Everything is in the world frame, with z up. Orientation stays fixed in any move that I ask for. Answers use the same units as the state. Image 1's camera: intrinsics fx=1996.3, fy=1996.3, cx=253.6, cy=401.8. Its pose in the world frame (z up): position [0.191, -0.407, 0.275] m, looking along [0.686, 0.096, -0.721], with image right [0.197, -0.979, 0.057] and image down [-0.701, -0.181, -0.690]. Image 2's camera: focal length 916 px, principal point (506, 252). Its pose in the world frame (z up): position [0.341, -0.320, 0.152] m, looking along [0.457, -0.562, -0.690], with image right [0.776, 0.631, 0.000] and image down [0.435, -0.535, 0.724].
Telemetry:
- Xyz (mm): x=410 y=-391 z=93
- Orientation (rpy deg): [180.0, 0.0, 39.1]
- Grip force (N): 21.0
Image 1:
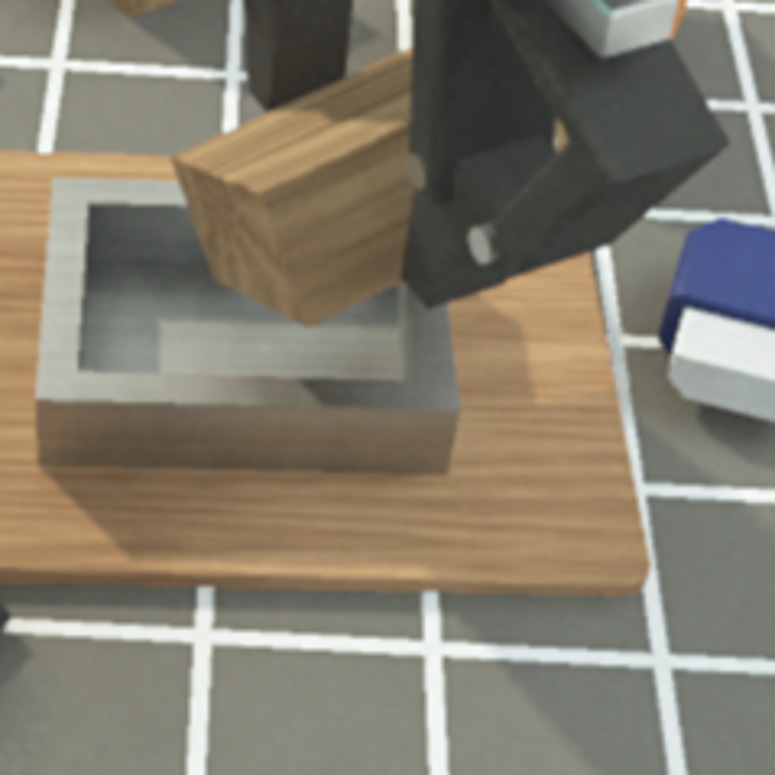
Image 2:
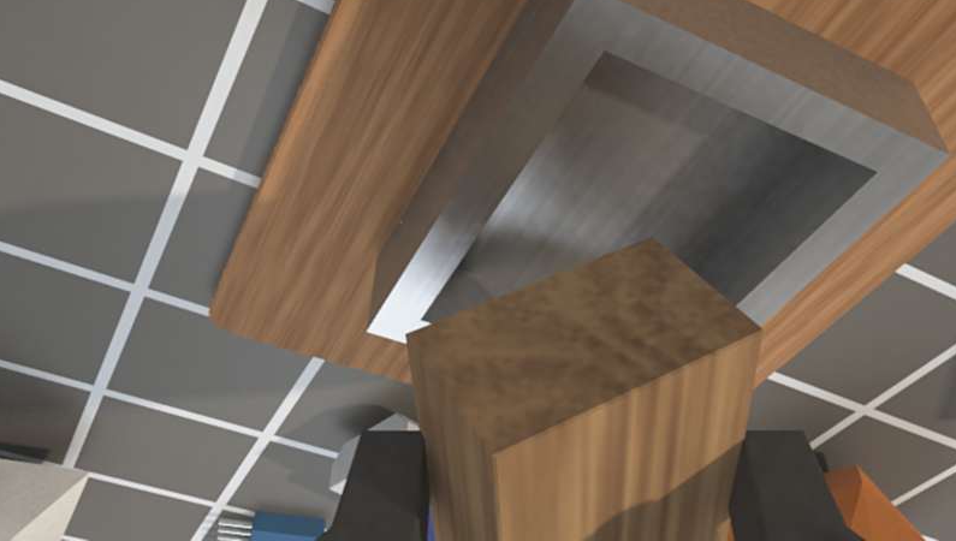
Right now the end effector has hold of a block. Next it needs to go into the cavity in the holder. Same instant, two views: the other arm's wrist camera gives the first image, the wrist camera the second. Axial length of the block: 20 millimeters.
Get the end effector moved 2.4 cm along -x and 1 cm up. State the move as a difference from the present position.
x=-24 y=0 z=10

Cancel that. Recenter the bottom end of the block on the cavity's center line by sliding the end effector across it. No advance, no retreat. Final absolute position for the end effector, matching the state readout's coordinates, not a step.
x=408 y=-371 z=93
